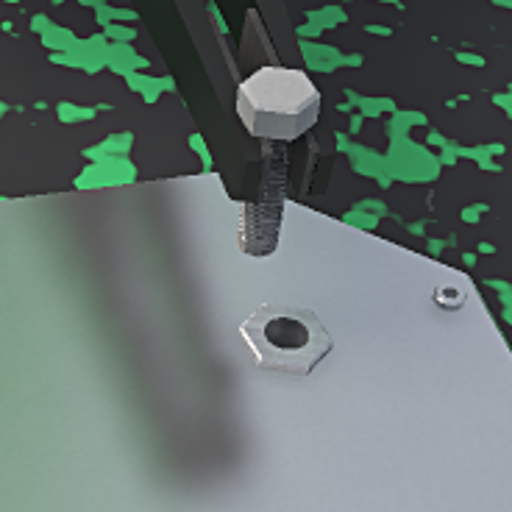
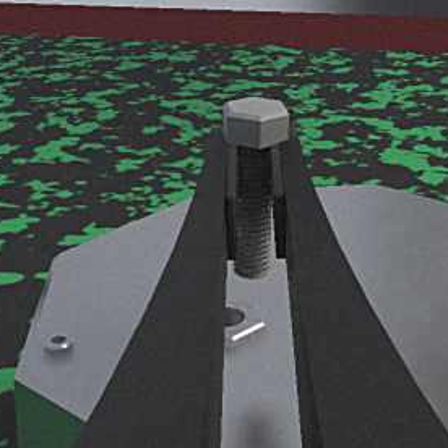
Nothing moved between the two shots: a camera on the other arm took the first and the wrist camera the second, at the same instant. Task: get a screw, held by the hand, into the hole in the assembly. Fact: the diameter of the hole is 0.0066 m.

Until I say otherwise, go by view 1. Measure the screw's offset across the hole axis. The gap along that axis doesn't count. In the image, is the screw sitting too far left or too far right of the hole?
Left
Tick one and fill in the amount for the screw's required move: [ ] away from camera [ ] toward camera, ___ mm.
Toward camera, 4.3 mm
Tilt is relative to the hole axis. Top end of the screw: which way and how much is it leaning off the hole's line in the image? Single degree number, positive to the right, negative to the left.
-4°
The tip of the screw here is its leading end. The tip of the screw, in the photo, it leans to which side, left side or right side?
right
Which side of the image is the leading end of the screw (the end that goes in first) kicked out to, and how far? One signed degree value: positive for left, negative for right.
-4°
